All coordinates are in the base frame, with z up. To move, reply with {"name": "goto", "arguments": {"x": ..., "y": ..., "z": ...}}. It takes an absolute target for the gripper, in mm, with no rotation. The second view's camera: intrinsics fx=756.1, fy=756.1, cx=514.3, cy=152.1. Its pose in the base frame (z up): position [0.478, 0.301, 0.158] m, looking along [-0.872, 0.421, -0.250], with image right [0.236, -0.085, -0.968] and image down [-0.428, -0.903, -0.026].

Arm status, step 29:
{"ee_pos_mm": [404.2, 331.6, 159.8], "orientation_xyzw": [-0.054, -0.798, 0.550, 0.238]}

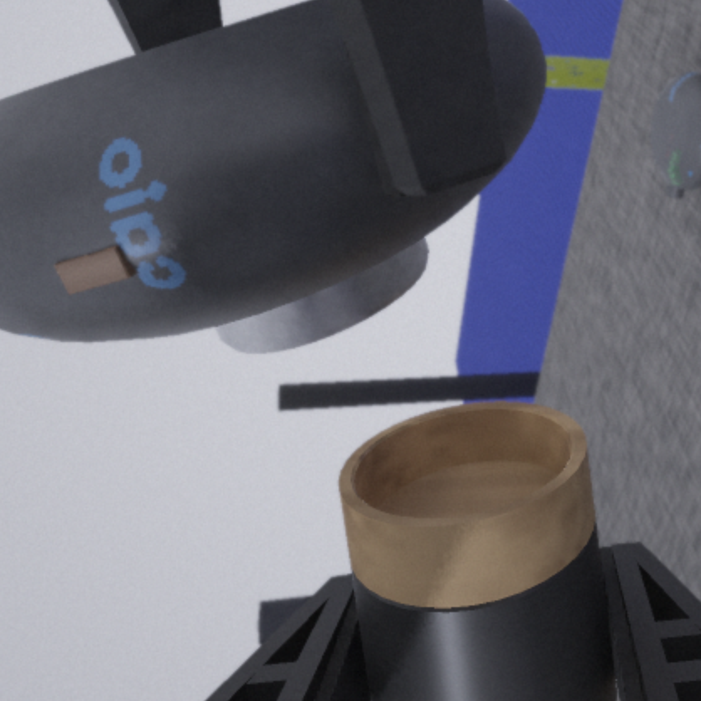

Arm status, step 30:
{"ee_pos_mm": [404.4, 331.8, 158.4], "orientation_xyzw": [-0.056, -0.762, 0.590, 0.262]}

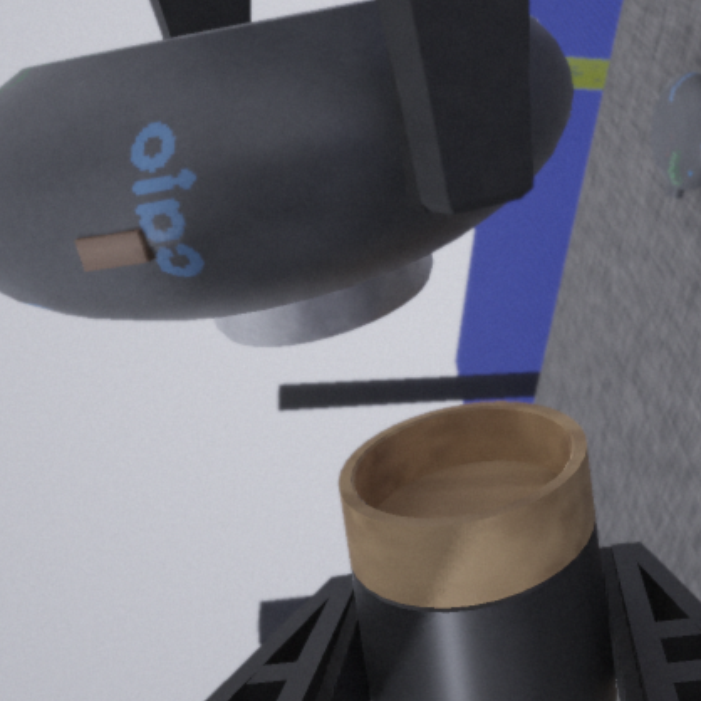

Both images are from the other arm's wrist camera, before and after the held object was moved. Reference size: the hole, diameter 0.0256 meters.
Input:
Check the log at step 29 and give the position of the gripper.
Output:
[404.2, 331.6, 159.8]
